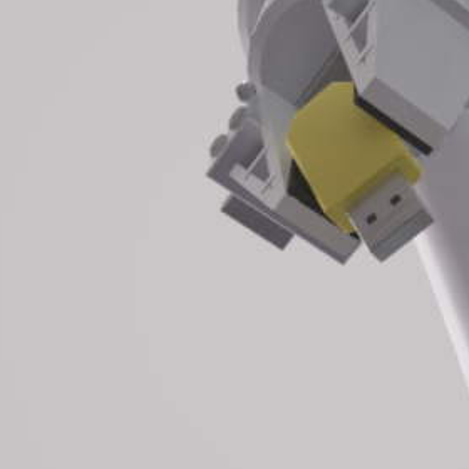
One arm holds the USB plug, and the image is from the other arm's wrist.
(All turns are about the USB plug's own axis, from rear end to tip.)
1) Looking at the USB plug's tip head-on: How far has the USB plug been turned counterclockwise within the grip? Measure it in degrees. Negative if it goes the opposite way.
-17

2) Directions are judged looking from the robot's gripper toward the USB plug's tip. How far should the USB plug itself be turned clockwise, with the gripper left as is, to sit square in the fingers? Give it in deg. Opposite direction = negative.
+17

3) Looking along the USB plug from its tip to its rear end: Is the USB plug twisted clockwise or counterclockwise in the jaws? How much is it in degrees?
clockwise, 17 degrees

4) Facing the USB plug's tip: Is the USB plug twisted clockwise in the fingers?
yes
